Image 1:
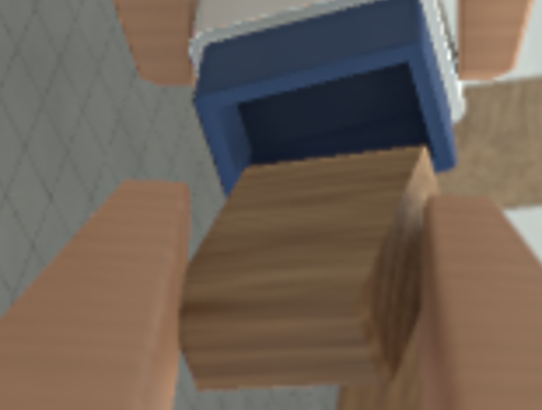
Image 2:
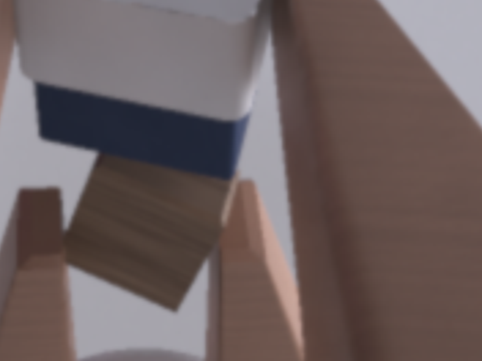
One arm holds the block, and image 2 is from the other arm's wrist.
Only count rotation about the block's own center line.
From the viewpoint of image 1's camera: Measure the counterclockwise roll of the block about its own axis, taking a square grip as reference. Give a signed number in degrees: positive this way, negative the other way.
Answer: 20

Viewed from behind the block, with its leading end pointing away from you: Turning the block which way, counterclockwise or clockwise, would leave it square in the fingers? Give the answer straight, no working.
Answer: clockwise

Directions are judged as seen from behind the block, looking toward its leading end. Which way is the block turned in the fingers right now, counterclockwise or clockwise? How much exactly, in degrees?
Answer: 20° counterclockwise

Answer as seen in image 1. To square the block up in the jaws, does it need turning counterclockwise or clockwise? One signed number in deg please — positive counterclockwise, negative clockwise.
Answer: -20
